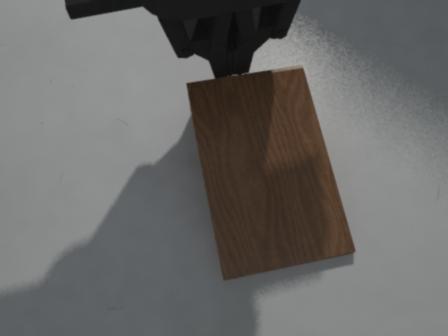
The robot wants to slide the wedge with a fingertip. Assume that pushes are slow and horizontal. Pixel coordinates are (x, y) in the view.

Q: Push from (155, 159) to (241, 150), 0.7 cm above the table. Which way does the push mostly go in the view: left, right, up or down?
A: right

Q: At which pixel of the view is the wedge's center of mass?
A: (259, 147)

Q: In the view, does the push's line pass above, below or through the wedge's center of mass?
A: Through it

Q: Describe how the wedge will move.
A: It slides along with almost no turn.
